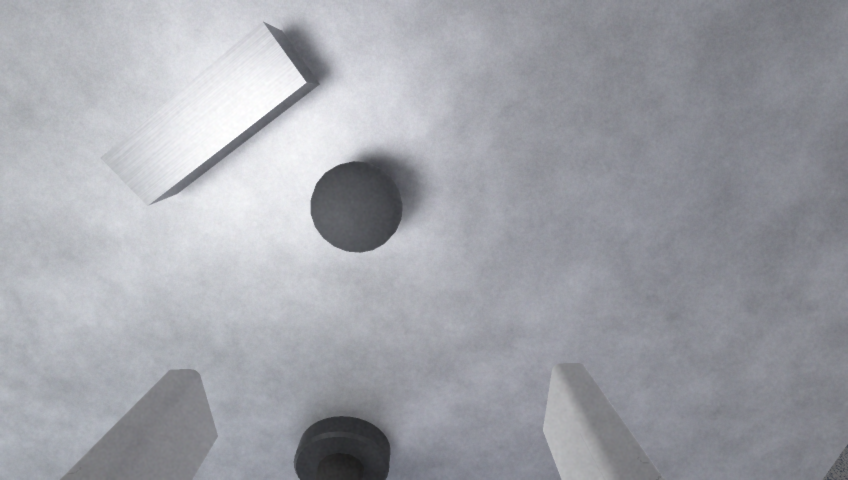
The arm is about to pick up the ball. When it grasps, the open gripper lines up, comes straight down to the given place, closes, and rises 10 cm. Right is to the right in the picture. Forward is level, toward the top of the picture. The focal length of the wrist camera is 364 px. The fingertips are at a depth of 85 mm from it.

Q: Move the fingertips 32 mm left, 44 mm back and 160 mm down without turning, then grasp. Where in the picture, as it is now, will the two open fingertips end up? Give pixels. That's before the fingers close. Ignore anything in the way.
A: (301, 270) and (416, 269)

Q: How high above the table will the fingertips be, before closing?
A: 35 mm

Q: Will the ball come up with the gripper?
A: No

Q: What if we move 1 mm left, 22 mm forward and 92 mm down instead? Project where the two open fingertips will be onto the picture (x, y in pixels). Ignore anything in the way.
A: (306, 206) and (483, 204)

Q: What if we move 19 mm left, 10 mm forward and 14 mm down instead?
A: (153, 334) and (461, 329)

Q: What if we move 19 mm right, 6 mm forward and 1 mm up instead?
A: (288, 385) and (635, 379)

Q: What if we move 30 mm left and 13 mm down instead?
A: (121, 369) and (419, 364)

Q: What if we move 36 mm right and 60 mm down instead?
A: (385, 283) and (588, 280)

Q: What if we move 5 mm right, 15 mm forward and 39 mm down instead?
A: (279, 273) and (527, 270)
